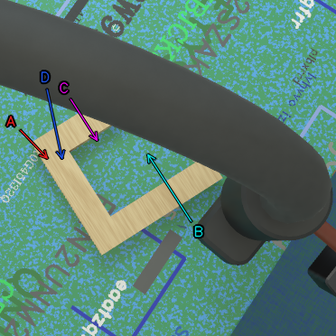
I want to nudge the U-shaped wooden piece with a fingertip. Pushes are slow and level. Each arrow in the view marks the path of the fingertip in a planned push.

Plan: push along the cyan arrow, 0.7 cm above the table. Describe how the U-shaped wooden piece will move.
It slides, and turns counterclockwise by about 25° (seen from above).
